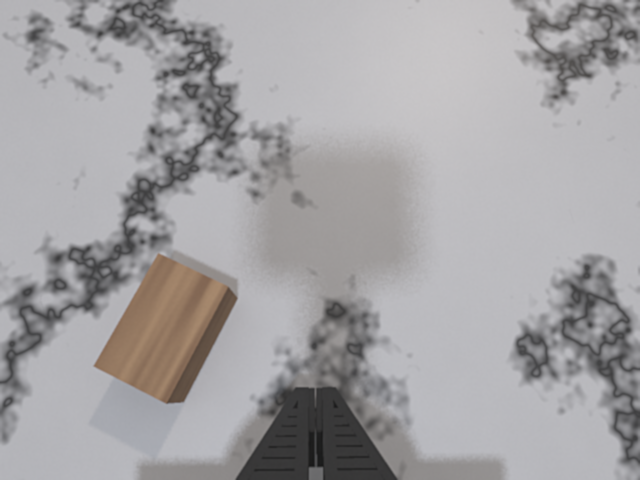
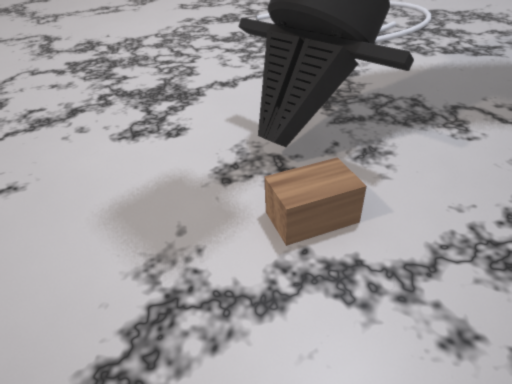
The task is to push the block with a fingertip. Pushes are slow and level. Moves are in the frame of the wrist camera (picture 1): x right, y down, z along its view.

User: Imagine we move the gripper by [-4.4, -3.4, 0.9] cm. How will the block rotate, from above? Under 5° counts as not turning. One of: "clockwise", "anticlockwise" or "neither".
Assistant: anticlockwise

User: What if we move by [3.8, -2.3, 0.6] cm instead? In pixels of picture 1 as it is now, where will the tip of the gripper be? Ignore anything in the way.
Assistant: [439, 323]

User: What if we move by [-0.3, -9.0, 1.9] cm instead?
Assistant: [307, 113]

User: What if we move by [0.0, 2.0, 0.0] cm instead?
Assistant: [315, 471]
